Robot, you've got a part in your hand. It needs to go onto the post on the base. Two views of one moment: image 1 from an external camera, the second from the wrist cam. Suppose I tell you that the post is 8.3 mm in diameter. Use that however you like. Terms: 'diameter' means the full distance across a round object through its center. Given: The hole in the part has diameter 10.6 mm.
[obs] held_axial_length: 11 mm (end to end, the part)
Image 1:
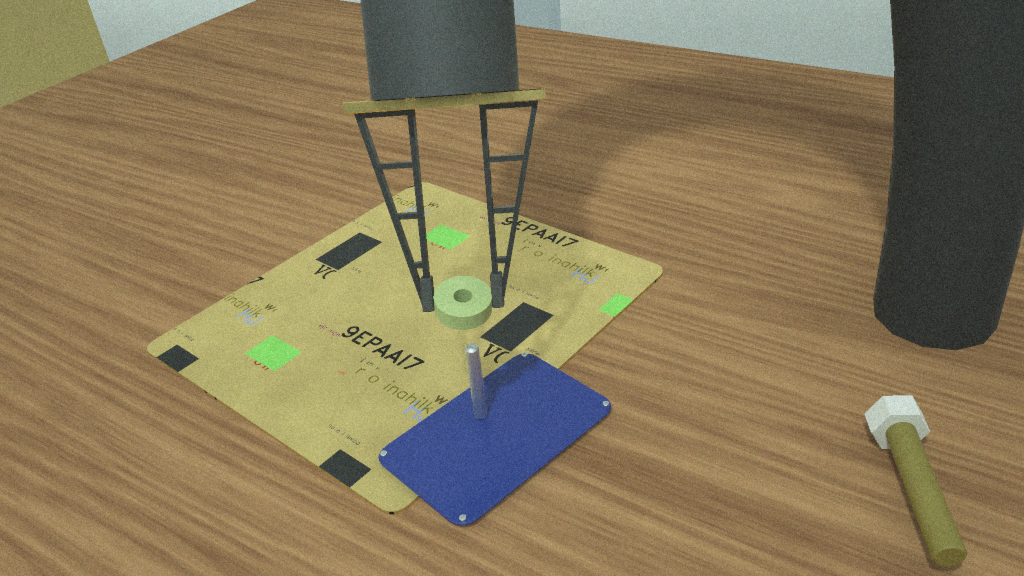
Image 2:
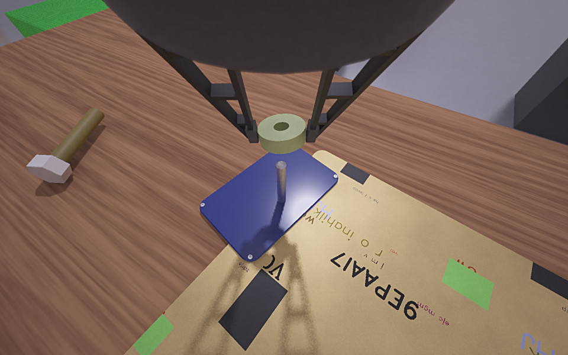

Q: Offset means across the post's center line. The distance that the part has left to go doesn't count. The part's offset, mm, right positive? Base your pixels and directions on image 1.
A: -2 mm
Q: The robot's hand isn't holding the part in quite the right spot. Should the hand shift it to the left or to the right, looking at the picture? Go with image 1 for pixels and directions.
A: It should shift it to the right.
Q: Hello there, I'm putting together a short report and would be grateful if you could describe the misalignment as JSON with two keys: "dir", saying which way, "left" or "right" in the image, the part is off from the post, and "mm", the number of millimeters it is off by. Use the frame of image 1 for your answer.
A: {"dir": "left", "mm": 2}
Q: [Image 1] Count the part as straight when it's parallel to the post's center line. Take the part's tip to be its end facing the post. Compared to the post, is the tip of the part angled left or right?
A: Left.
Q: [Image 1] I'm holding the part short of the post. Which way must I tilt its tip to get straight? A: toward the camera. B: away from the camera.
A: A
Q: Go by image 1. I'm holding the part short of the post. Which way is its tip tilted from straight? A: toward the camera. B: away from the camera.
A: B
